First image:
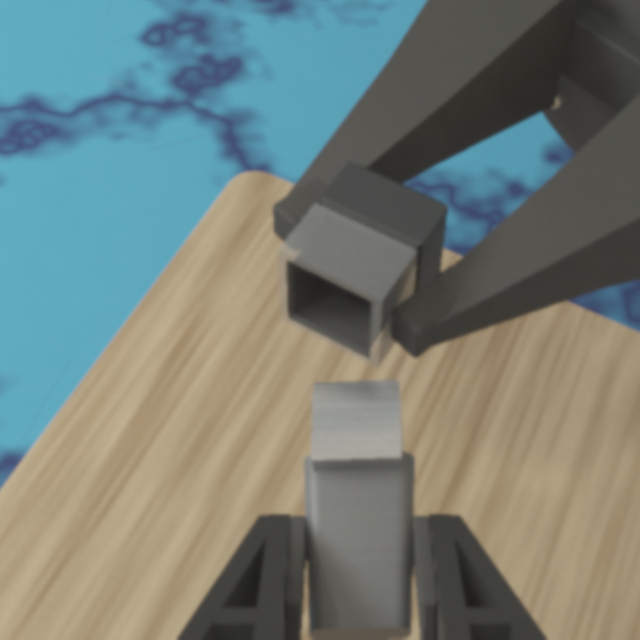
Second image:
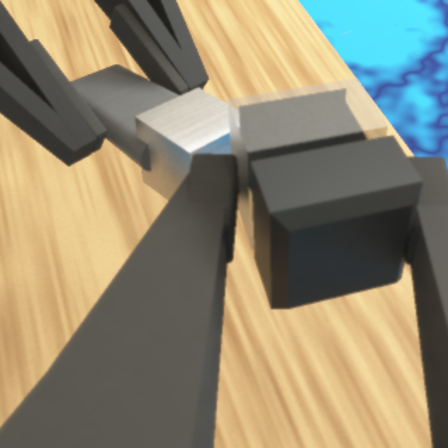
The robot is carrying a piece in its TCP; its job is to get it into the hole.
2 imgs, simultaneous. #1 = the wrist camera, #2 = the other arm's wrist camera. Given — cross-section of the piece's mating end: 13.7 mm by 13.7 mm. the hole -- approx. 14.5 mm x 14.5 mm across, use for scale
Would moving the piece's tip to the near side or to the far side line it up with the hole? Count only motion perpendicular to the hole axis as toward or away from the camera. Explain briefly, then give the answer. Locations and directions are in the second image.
The second image: leading end at (222, 168), hole at (292, 139)
The first image: leading end at (358, 401), hole at (328, 310)
Let g be the gap along the axis, d the offset away from the second image's camera, and s the offset to the right in the second image
s ≈ -12.0 mm
In the second image it looks 0.6 mm out along the axis: 0.69 g - 0.72 d - 0.06 s = 0.6
In the first image it looks 8.8 mm out along the axis: 0.87 g + 0.5 d + 0.05 s = 8.8
Solving: g = 6.9 mm, d = 6.8 mm
Answer: near side
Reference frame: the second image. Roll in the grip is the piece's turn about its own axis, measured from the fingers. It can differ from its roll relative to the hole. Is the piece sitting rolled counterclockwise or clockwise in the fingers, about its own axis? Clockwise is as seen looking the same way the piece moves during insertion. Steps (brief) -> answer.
Across its leading end, its midline runs from (191, 185) to (250, 152)
Square in the fingers, that would run from (192, 187) to (250, 149)
So it's rolled about 4° counterclockwise
Answer: counterclockwise
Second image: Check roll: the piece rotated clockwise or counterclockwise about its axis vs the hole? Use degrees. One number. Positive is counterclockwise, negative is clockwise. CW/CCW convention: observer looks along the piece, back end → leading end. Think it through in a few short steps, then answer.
Across its leading end, its midline runs from (191, 185) to (250, 152)
Matched to the hole, that would run from (192, 187) to (250, 149)
So it's rolled about 5° counterclockwise
Answer: 5
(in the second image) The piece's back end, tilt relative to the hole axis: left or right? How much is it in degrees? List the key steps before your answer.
Leading end at (222, 168)
30 mm back along its center line: (115, 98)
If it were straight, that would be at (190, 68)
The difference has a component of 78.2 px left
At about 5.19 px/mm, that's 78.2 / 5.19 = 15.1 mm
Its back end leans asin(15.1 / 30) = 30° that way, so its leading end points right
Answer: 30 deg left
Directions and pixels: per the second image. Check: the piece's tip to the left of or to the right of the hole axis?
left
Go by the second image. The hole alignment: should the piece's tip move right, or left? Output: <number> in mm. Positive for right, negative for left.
12.0
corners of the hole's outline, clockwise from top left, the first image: (290, 264), (368, 302), (366, 354), (291, 317)
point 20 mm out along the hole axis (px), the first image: (261, 402)
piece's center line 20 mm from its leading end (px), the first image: (359, 519)
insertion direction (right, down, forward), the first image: [0.51, -0.62, 0.60]
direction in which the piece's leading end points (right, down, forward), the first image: [0.00, -0.76, 0.65]
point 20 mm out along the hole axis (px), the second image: (259, 67)
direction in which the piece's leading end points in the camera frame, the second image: [0.73, 0.44, -0.51]
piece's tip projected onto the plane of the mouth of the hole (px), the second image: (231, 196)
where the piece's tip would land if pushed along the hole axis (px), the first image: (379, 370)
